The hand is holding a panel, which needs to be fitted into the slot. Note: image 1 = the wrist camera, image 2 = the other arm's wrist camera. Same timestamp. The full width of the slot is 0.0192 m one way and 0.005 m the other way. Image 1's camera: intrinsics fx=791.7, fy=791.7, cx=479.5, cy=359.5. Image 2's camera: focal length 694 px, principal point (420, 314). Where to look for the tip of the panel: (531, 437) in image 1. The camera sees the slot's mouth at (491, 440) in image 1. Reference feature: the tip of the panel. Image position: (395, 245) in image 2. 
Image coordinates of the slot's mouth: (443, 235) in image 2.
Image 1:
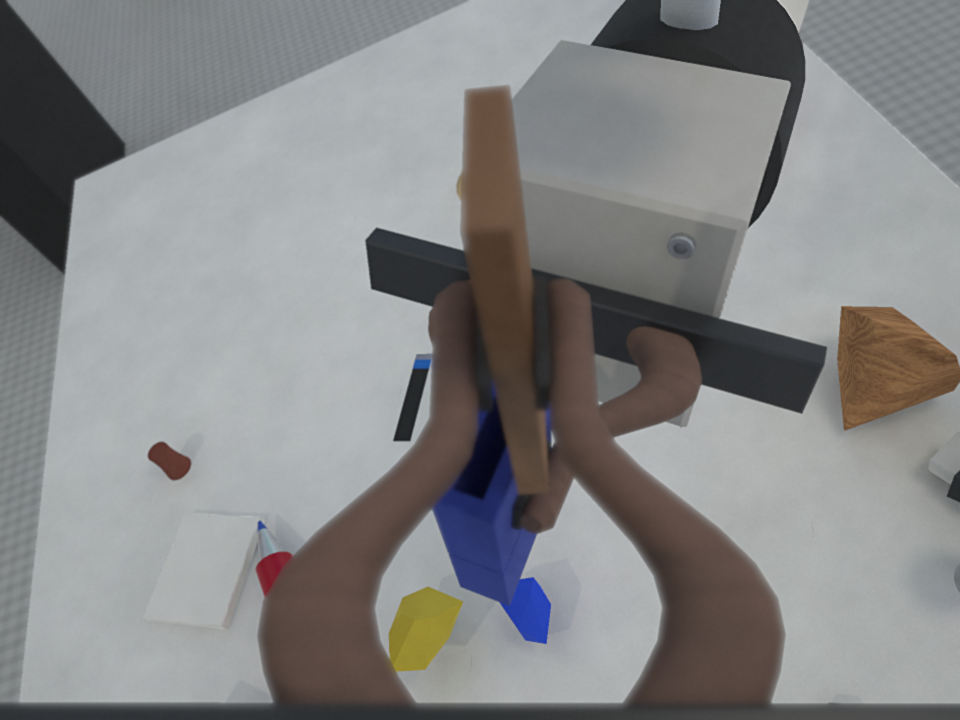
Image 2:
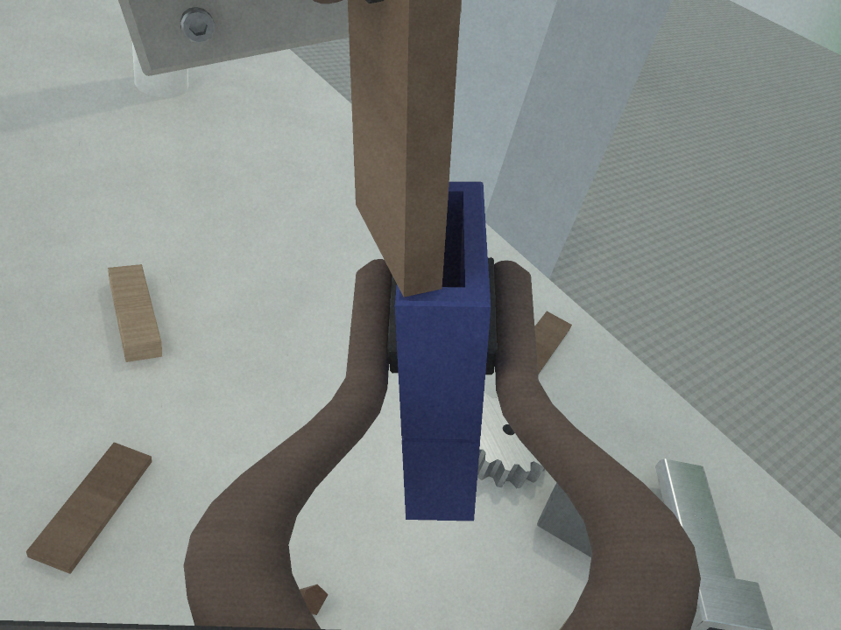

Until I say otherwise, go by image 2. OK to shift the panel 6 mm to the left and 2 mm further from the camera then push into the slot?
Not yet. That move goes the wrong way. Tilt the panel's tail end 2.4° to the left, pivoting on its leading end. Roll it 21.9° clockwise, as seen from its tail end. Move the panel 6 mm to the right and 2 mm further from the camera. Then slide it straight in.
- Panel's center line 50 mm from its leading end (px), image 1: (496, 213)
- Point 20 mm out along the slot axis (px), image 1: (481, 373)
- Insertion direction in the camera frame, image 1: [0.08, 0.53, 0.84]
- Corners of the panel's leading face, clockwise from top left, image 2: (355, 205), (389, 200), (441, 290), (403, 298)
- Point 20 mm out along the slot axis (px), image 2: (445, 75)
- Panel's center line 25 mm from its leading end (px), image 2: (397, 31)
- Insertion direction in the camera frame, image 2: [0.01, 0.73, 0.69]
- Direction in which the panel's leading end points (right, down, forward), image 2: [-0.03, 0.73, 0.68]
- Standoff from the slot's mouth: 0 mm
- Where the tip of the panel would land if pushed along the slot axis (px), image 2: (395, 247)
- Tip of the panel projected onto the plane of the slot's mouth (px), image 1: (531, 438)
